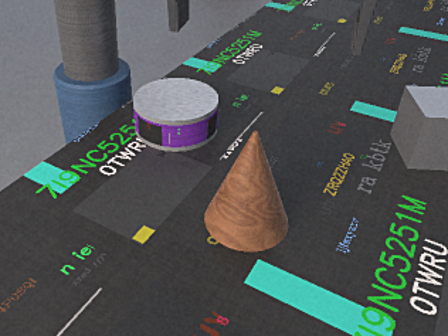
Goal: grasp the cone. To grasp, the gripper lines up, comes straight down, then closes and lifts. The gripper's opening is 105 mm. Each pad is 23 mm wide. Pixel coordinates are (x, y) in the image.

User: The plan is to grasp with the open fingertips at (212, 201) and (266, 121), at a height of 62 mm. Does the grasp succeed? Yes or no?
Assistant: Yes
